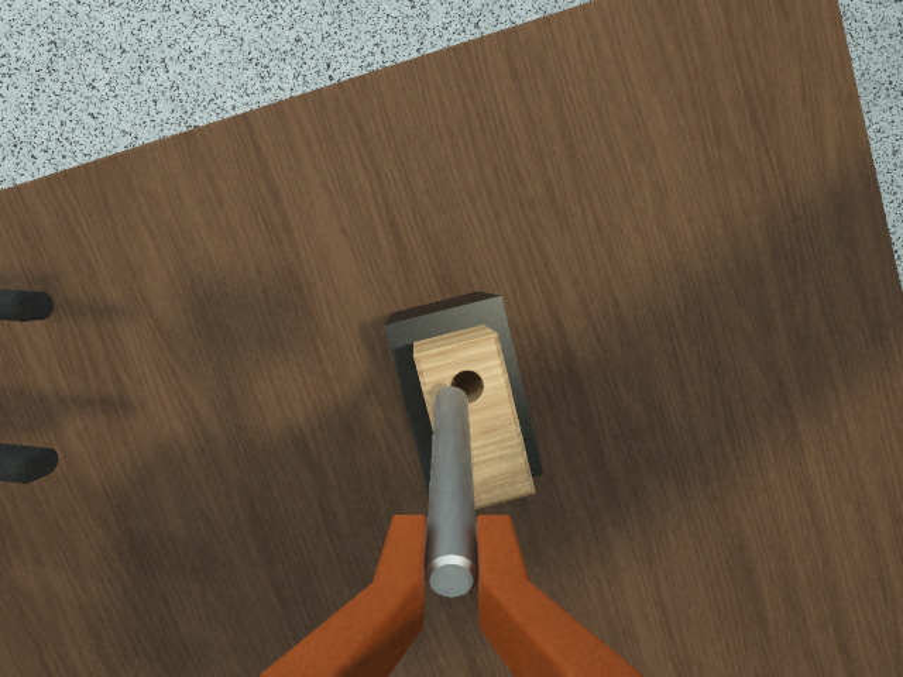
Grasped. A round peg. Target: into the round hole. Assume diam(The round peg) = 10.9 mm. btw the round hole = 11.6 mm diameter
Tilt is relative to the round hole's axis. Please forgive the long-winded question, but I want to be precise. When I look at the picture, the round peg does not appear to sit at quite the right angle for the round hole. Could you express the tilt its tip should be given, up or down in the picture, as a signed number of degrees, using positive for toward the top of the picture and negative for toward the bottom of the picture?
-16°
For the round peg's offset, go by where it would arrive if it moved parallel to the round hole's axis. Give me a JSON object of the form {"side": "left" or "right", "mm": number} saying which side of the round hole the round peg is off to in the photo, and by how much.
{"side": "left", "mm": 6.1}
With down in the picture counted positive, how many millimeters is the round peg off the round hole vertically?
2.2 mm
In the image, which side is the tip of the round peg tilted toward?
Right
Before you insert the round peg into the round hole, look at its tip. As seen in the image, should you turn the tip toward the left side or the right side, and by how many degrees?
The left side, 4 degrees
